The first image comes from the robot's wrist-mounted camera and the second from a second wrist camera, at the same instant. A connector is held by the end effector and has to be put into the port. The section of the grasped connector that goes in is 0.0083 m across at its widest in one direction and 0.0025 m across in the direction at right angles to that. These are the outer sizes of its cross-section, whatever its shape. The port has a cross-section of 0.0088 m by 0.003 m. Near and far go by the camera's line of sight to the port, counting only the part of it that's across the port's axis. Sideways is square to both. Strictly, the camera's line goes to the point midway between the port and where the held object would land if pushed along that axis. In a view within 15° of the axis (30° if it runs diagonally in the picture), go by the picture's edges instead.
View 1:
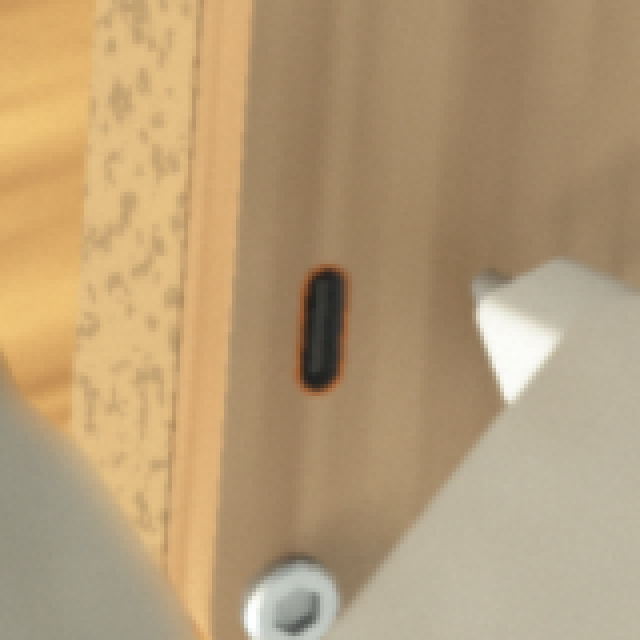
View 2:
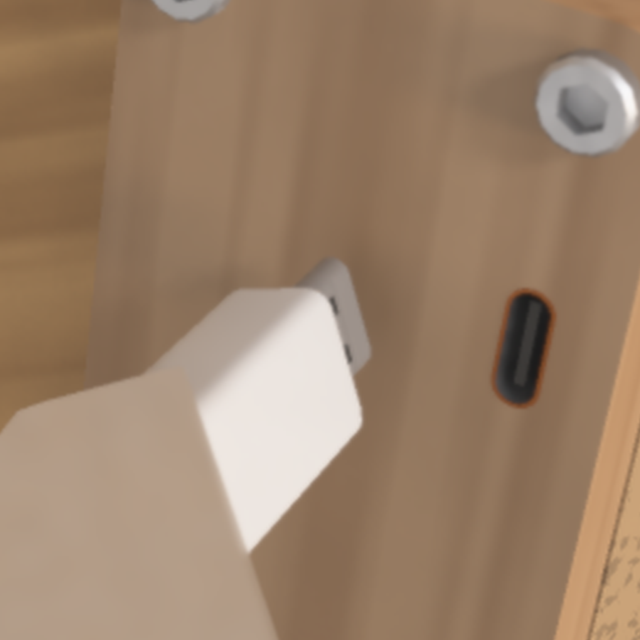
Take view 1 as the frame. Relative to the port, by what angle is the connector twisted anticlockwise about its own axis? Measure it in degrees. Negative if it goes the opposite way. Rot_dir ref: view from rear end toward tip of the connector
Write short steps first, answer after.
Across its tip, its midline runs from (484, 329) to (515, 313)
Matched to the port, that would run from (483, 322) to (515, 320)
So it's rolled about 24° anticlockwise
Answer: 24

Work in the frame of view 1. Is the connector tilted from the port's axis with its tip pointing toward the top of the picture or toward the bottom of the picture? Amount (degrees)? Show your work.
Tip at (499, 321)
10 mm back along its center line: (564, 355)
If it were straight, that would be at (562, 363)
The difference has a component of 8.3 px toward the top of the picture
At about 14.23 px/mm, that's 8.3 / 14.23 = 0.6 mm
Its rear end leans asin(0.6 / 10) = 3° that way, so its tip points toward the bottom of the picture
Answer: Down, 3 degrees

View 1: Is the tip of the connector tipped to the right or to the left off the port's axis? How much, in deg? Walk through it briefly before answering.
Tip at (499, 321)
10 mm back along its center line: (564, 355)
If it were straight, that would be at (562, 363)
The difference has a component of 1.9 px to the right
At about 13.74 px/mm, that's 1.9 / 13.74 = 0.1 mm
Its rear end leans asin(0.1 / 10) = 1° that way, so its tip points to the left
Answer: Left, 1 degree
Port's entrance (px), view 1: (322, 329)
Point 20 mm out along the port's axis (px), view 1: (437, 424)
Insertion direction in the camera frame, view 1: [-0.51, -0.17, 0.84]
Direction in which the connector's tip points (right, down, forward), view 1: [-0.52, -0.11, 0.84]
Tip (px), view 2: (345, 309)
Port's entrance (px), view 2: (523, 348)
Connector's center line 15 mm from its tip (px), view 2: (239, 417)
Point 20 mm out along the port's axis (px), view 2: (398, 491)
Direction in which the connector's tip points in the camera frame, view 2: [0.52, -0.40, 0.76]
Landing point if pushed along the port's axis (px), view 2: (360, 294)
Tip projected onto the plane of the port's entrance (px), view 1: (485, 312)

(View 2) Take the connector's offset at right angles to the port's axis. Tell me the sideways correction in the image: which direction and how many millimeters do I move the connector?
Right, 10.5 mm

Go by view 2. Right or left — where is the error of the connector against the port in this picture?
Left
